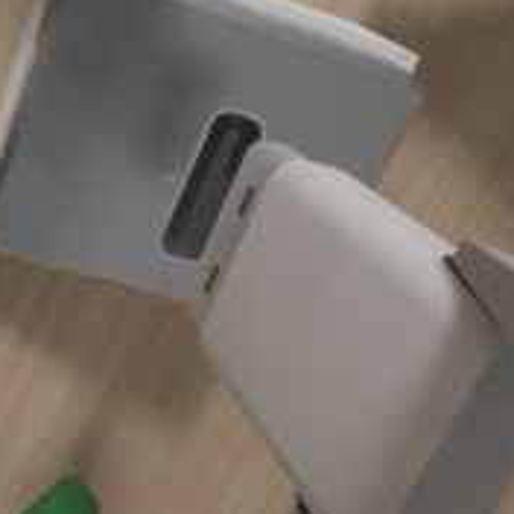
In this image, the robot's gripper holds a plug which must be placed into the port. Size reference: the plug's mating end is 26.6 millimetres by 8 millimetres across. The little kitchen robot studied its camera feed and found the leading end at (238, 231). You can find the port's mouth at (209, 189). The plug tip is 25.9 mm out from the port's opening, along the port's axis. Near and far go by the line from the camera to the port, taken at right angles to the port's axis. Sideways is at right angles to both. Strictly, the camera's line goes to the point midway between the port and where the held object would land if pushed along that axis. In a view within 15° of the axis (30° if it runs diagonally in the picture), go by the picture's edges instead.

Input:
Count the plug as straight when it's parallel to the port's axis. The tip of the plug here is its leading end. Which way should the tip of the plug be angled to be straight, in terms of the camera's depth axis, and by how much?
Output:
Away from the camera, 5°
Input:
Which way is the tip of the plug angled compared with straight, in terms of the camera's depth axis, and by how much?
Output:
Toward the camera, 5°
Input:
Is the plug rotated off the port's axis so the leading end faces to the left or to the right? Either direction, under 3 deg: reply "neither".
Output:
left
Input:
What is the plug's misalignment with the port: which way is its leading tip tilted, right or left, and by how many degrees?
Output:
Left, 10 degrees
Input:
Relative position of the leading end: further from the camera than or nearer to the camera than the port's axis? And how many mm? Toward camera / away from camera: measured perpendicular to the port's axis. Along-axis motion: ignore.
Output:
4.7 mm nearer
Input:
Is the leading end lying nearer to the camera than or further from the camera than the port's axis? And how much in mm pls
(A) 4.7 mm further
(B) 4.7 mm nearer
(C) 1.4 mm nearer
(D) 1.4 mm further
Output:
B
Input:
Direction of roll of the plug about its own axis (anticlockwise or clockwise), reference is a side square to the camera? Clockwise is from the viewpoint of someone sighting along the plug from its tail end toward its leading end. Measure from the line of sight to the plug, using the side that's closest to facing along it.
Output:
anticlockwise
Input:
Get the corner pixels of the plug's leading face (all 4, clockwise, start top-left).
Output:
(252, 135), (302, 150), (225, 317), (177, 307)
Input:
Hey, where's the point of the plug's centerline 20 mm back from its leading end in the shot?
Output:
(307, 302)
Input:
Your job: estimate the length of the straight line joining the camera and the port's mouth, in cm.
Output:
14.3 cm
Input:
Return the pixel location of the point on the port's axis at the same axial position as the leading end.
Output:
(245, 260)
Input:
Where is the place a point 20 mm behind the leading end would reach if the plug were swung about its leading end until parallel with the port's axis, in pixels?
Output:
(276, 304)
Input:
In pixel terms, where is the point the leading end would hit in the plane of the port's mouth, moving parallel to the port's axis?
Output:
(203, 164)
